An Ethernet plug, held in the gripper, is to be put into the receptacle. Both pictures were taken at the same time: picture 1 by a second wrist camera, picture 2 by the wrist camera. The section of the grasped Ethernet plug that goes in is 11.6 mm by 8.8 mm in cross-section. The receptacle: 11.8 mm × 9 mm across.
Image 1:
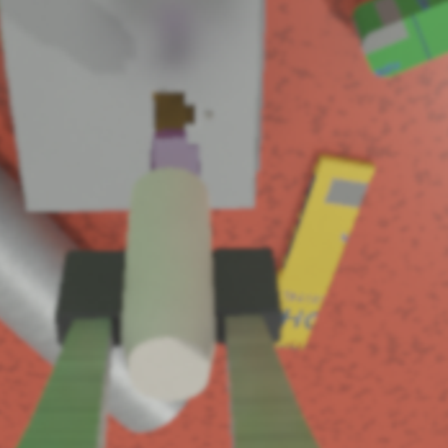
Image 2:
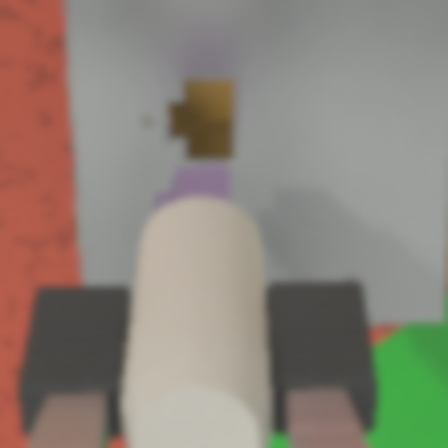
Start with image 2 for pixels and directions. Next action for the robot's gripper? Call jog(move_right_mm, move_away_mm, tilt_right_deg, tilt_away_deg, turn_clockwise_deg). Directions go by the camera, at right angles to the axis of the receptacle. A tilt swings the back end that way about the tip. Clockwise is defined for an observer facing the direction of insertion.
jog(0.4, -4.0, 0, 0, 0)
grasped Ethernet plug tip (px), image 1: (170, 155)
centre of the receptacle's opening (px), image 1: (169, 115)
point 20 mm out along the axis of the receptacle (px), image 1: (168, 171)
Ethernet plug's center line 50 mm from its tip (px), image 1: (168, 352)
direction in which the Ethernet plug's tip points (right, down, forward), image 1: [-0.04, -0.57, 0.82]
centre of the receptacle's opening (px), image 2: (209, 119)
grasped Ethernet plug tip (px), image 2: (203, 208)
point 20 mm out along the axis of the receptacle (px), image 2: (207, 177)
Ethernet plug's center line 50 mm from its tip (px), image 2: (196, 431)
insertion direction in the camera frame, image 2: [-0.04, -0.35, 0.93]
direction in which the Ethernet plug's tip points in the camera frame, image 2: [-0.04, -0.35, 0.93]
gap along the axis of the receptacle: 20 mm
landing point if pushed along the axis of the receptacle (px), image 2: (205, 147)
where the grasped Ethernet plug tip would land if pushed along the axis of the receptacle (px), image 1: (171, 98)
